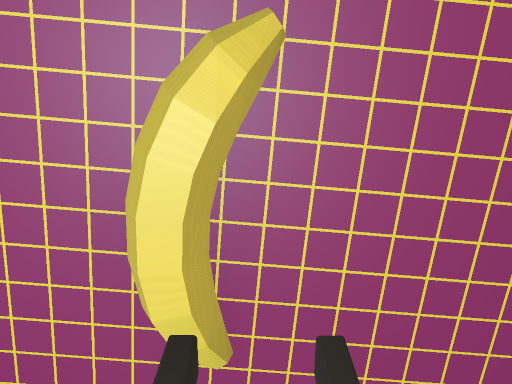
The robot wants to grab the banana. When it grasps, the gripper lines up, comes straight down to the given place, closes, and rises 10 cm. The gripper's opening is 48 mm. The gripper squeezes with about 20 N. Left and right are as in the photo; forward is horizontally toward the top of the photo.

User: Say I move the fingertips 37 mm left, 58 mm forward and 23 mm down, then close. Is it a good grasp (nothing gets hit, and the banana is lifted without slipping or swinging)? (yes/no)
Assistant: yes

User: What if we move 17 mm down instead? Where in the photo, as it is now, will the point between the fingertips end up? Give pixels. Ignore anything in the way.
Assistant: (256, 327)
